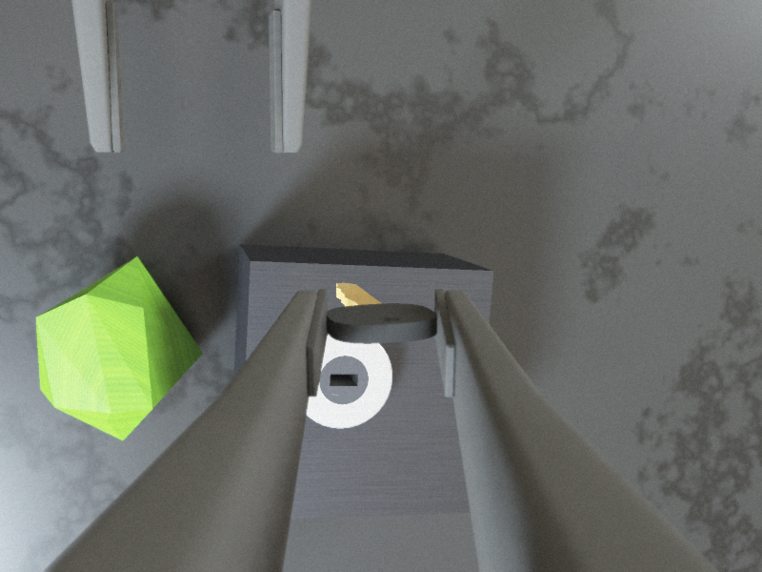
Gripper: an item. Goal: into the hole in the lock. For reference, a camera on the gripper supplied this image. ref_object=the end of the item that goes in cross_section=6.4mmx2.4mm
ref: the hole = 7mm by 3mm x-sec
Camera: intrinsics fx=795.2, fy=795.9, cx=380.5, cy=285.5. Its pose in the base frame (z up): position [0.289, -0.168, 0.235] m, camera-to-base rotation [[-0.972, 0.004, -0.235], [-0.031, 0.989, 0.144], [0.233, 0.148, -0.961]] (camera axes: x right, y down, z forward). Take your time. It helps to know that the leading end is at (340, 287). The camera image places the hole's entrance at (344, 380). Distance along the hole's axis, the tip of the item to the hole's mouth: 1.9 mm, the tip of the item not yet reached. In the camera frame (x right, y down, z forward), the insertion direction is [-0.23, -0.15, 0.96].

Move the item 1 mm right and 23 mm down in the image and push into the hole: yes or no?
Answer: No. Turn the item 5 deg clockwise, as seen from its tail end. Then make that move, and push it straight in.

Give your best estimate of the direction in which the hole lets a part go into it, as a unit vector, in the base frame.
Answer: [0.00, 0.00, -1.00]

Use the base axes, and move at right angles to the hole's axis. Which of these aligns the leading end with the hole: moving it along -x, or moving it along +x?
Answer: -x

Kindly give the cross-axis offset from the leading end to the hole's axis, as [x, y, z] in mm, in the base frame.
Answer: [-1.9, 23.3, 0.0]

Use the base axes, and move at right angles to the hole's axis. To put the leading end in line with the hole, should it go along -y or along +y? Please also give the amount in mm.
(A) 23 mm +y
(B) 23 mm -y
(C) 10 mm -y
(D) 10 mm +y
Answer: A

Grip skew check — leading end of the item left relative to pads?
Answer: Yes

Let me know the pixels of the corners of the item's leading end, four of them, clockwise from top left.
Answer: (336, 283), (343, 282), (344, 292), (336, 292)

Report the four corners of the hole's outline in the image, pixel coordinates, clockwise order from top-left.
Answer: (330, 374), (358, 374), (357, 386), (329, 386)

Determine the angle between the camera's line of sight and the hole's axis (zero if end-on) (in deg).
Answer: 19 deg

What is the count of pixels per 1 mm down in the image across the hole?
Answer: 3.9

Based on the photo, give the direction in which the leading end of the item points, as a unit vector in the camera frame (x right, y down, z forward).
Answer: [-0.23, -0.15, 0.96]

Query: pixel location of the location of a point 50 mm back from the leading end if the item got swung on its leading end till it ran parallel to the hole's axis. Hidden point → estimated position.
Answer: (391, 329)

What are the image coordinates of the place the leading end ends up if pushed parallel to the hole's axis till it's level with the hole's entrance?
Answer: (338, 286)
